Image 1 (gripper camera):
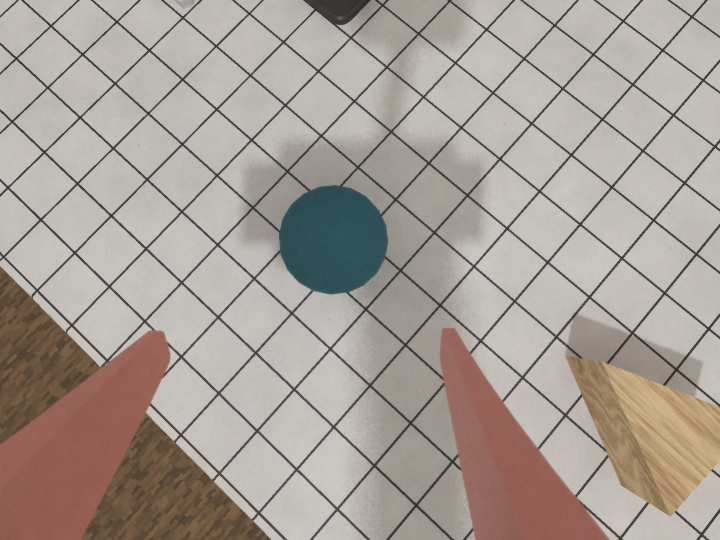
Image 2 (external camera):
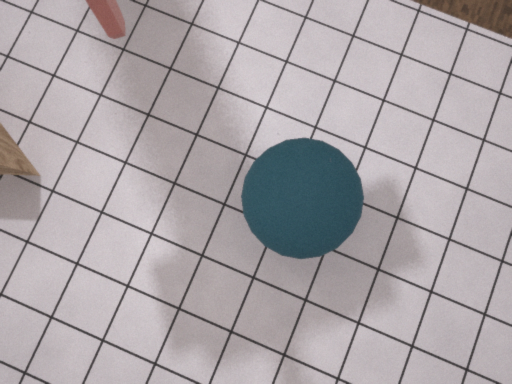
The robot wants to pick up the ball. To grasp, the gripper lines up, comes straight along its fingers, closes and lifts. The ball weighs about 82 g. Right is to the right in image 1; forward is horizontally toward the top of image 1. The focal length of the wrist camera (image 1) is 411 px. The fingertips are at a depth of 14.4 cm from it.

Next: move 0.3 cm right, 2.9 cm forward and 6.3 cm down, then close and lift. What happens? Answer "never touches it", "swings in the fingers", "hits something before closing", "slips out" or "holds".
never touches it
